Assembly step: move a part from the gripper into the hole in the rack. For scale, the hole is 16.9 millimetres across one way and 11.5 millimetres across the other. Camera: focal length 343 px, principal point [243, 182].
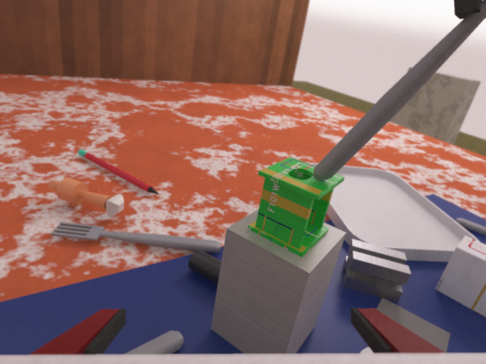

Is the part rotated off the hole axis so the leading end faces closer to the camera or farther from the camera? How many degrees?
8° farther

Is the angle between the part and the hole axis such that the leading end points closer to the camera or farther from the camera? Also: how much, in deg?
8° farther

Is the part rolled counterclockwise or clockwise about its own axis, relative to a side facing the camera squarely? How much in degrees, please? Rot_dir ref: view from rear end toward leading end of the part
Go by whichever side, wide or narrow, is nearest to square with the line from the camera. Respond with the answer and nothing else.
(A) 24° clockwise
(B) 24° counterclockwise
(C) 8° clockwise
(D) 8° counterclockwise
A

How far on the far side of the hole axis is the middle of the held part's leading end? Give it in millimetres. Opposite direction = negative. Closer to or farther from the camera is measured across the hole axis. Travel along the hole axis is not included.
-2.6

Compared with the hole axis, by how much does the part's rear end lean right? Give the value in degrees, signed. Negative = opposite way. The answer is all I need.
26

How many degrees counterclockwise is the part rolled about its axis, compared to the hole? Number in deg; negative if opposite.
-18

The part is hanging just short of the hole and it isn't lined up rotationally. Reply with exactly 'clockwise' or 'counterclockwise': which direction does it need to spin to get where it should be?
counterclockwise

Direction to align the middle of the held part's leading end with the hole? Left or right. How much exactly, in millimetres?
9.5 mm left

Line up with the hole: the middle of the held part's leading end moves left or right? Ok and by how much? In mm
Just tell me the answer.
9.5 mm left

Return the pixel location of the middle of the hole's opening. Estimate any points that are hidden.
[300, 174]

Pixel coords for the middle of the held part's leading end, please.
[318, 177]

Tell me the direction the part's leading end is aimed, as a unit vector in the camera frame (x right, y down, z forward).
[-0.51, 0.64, 0.57]

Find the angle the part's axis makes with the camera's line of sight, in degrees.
64

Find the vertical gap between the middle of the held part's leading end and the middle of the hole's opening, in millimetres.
1.5

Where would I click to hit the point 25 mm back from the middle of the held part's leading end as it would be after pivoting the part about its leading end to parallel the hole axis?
[330, 133]

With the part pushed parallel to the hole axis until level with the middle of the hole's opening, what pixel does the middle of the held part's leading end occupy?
[317, 179]
